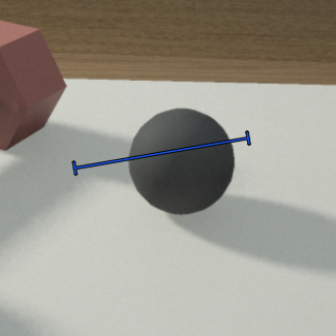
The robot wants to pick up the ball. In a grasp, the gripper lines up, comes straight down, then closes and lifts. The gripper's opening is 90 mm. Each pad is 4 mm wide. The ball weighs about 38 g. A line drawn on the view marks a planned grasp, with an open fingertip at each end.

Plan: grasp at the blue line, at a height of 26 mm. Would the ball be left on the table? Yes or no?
No
